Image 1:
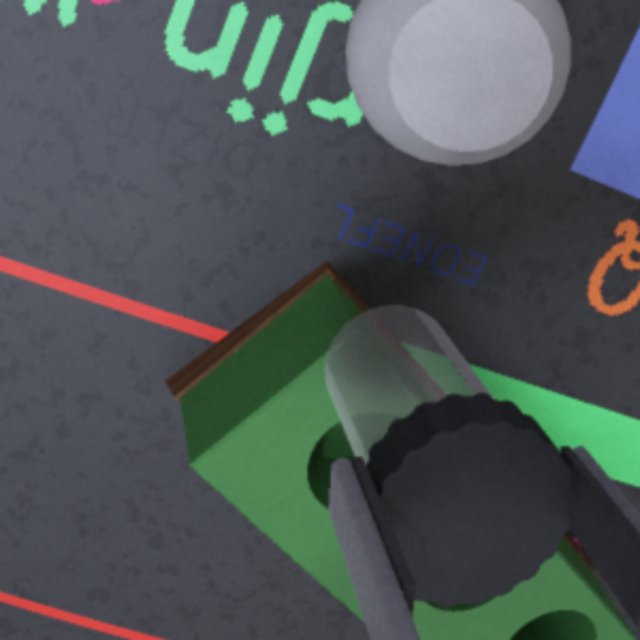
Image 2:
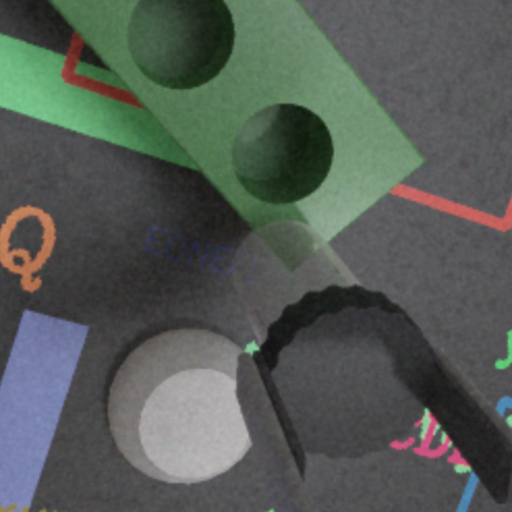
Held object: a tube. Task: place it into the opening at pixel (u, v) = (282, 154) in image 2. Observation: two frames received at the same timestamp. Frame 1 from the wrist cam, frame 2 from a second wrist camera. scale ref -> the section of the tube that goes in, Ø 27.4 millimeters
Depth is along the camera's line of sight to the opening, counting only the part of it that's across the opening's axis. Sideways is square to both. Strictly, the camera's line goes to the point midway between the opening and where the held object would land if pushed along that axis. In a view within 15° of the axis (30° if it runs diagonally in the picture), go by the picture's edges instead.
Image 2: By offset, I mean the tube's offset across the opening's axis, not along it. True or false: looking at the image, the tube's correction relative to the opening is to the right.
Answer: True
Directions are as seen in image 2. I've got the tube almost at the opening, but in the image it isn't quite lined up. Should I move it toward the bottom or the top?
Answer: top
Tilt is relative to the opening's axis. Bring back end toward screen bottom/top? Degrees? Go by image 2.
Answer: Toward screen top, 2°
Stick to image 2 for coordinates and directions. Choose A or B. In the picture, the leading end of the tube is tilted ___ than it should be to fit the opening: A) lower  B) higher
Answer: B
